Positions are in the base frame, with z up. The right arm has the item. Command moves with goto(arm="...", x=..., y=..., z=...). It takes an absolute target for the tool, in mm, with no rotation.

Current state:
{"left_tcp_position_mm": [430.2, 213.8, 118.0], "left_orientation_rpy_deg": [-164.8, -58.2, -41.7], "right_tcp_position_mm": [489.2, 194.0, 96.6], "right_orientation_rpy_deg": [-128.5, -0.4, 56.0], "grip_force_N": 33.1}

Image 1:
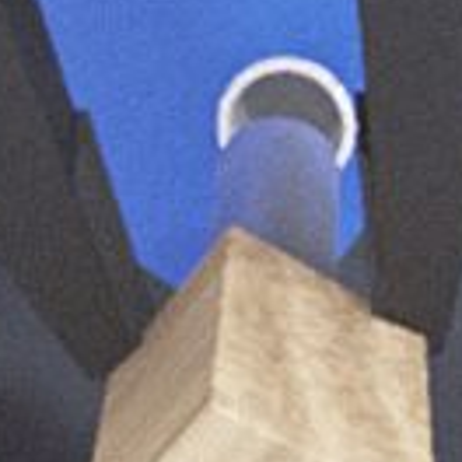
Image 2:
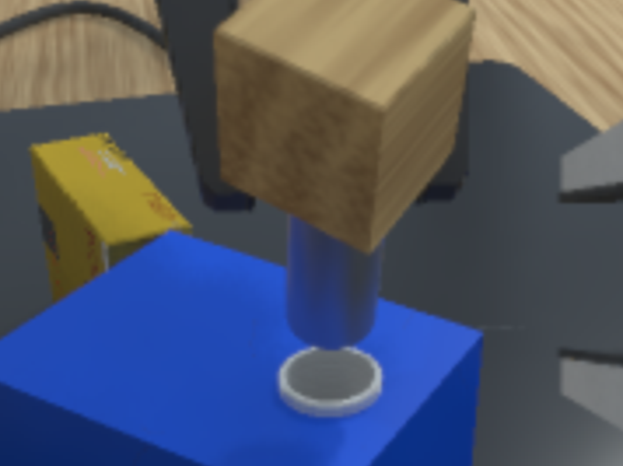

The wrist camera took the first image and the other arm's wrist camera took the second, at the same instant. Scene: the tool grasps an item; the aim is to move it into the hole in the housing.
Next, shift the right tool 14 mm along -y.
goto(arm="right", x=489.2, y=180.0, z=96.6)
